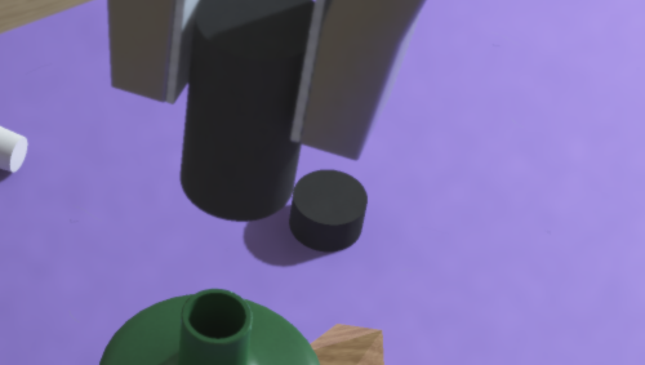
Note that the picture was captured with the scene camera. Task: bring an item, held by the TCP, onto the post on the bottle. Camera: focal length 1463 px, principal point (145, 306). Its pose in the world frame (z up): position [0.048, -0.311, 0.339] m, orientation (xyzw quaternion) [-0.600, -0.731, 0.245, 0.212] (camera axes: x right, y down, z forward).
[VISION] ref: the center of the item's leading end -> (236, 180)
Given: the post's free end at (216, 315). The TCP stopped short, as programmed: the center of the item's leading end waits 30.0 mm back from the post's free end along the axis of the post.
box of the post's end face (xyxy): [181, 287, 252, 344]
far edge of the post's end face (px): (219, 287)
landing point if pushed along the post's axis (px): (224, 308)
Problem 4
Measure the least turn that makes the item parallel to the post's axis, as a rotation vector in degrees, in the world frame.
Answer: [1, 2, 0]
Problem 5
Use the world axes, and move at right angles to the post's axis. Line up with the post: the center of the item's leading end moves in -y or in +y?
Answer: -y
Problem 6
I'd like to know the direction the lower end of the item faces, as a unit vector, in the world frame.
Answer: [0.03, -0.03, -1.00]
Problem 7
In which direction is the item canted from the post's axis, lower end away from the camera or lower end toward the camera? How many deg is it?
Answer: toward, 1°
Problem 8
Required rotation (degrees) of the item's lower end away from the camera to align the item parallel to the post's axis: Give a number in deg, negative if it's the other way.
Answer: +1
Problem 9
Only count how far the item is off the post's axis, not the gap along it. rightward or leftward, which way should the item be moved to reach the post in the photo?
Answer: leftward
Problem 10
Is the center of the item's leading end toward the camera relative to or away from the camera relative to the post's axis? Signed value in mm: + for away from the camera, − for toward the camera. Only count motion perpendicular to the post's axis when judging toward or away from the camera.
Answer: +1.5
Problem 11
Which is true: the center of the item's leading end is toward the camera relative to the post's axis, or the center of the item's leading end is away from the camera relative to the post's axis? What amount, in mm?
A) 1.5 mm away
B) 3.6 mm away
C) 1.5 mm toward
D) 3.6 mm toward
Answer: A
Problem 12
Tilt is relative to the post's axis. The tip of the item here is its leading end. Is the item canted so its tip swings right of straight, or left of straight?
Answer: Left
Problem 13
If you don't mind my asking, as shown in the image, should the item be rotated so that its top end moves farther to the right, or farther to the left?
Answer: Its top end should move 2° farther to the left.
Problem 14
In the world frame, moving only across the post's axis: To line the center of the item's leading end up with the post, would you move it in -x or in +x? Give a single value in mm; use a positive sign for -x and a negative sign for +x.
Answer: -1.6
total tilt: 2°
